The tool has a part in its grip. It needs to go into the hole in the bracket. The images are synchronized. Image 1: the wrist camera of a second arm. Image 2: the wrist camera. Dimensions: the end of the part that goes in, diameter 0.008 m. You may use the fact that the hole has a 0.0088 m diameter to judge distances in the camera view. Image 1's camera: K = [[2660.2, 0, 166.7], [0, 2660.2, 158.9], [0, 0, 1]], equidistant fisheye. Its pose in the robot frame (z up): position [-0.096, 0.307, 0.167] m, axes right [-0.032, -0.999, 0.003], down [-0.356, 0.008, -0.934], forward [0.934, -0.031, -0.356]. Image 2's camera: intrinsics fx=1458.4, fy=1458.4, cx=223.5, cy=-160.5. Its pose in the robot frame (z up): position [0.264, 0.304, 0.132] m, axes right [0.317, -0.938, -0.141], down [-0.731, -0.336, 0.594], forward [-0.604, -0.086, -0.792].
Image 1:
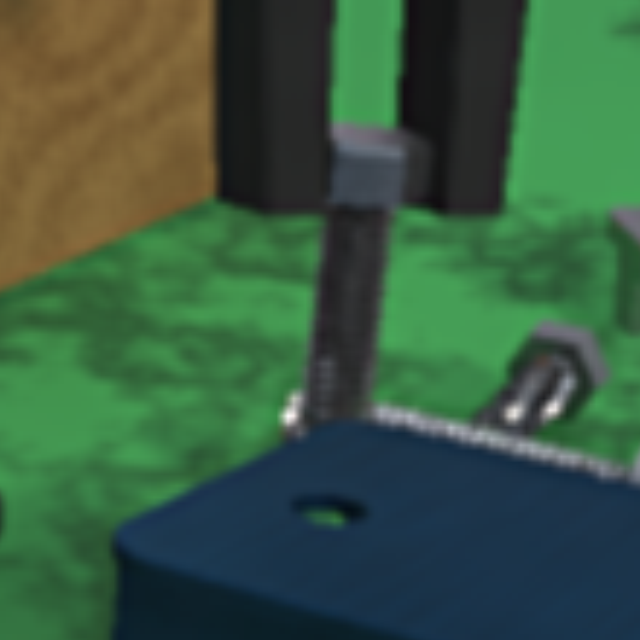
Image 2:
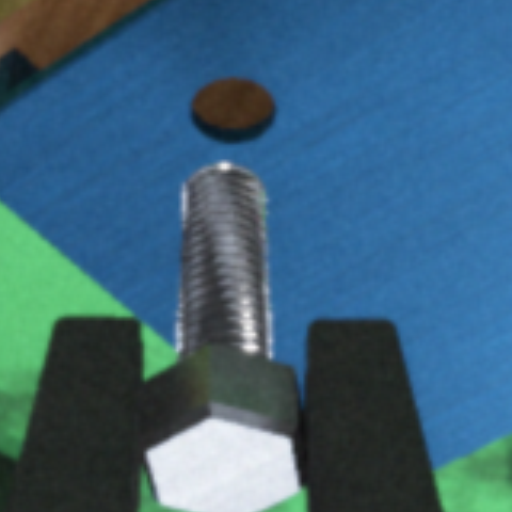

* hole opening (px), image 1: x=330, y=508
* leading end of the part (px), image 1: x=335, y=411
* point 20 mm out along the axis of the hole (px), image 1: x=351, y=330
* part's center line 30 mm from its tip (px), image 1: x=366, y=135
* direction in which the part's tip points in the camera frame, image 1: [-0.09, 0.97, 0.21]
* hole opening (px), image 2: x=233, y=111
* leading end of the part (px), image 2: x=224, y=191
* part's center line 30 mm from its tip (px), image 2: x=223, y=470
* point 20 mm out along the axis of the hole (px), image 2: x=234, y=260
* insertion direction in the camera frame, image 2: [0.00, -0.51, 0.86]
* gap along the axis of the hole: 11.1 mm
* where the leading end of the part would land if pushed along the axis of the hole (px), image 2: x=224, y=113
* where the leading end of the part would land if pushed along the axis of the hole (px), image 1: x=324, y=509
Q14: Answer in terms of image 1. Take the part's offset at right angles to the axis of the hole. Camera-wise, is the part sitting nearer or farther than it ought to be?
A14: nearer
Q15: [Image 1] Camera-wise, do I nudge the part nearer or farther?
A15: farther
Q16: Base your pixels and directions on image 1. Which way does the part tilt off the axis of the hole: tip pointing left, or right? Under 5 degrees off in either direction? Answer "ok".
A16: ok
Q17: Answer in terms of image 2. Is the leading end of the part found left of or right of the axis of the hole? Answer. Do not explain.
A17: left
